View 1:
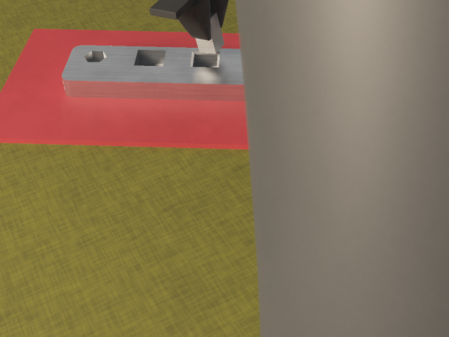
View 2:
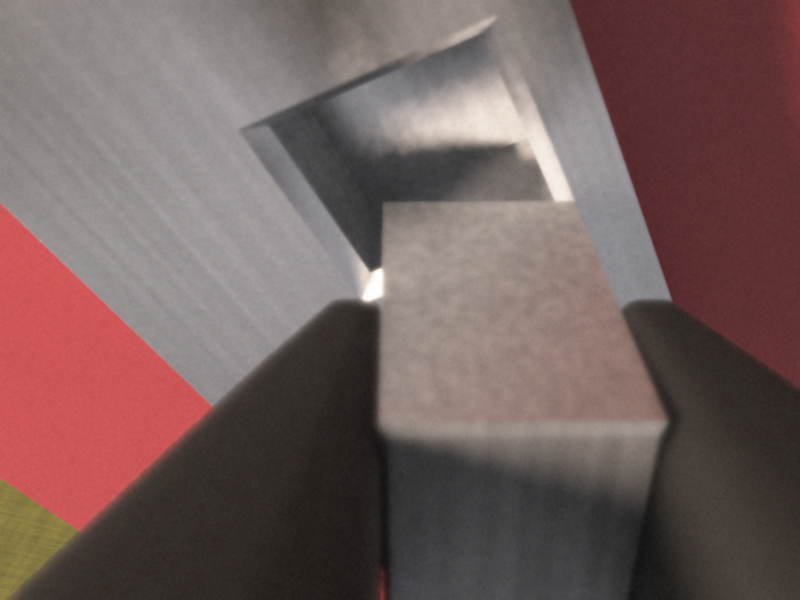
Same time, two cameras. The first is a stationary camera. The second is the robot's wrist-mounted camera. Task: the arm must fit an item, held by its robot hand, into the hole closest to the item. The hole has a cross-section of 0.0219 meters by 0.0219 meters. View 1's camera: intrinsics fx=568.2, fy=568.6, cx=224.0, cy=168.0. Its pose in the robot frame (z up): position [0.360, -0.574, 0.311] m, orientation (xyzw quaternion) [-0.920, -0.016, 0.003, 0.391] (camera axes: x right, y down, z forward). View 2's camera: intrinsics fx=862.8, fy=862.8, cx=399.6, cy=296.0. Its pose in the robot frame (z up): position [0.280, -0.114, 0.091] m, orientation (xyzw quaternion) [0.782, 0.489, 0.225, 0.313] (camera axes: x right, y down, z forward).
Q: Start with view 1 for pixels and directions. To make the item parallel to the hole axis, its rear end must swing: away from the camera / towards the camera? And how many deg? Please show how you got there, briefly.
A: If it were straight, the item would be seen about 58° from end-on
It's seen about 64° from end-on
Its rear end leans 64 - 58 = 6° away from the camera, so its tip points towards the camera
=> 6° towards
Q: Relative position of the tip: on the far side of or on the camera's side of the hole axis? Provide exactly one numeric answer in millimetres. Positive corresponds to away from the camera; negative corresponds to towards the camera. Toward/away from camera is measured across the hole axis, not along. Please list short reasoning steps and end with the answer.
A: View 1: tip at (212, 48), hole at (205, 59)
View 2: tip at (474, 280), hole at (420, 178)
Let g be the gap along the axis, d the offset away from view 1's camera, and s the offset to the right in view 1
s ≈ 6.5 mm
In view 1 it looks 9.0 mm out along the axis: 0.84 g + 0.54 d = 9.0
In view 2 it looks 4.1 mm across the axis (right is positive): 0.92 d + 0.39 s = 4.1
Solving: g = 9.6 mm, d = 1.7 mm
=> 1.7
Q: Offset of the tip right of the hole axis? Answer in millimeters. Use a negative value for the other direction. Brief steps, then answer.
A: Tip at (212, 48), hole at (205, 59)
Gap along the axis ≈ 9.6 mm
Pushed straight in, it lands at (212, 58)
Its miss has a component of 7.2 px right
Scale that way ≈ 1.09 px/mm
Offset = 7.2 / 1.09 = 6.6 mm
=> 6.6
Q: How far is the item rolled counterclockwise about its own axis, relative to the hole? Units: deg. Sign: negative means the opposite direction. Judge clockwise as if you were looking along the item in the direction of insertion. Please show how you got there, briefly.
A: Across its tip, its midline runs from (204, 48) to (219, 49)
Matched to the hole, that would run from (203, 50) to (220, 47)
So it's rolled about 25° clockwise
=> -25
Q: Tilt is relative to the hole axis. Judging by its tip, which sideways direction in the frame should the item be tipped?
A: Left
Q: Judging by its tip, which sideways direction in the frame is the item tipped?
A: Right
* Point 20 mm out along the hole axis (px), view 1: (204, 39)
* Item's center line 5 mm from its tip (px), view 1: (210, 44)
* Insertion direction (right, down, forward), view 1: [-0.01, 0.72, 0.69]
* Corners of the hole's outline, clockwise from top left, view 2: (267, 137), (484, 43), (559, 216), (370, 285)
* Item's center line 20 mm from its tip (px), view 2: (496, 414)
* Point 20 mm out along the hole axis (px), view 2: (435, 327)
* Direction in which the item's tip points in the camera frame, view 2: [-0.01, -0.52, 0.85]
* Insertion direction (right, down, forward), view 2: [-0.05, -0.71, 0.70]
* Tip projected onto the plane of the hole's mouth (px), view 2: (464, 215)
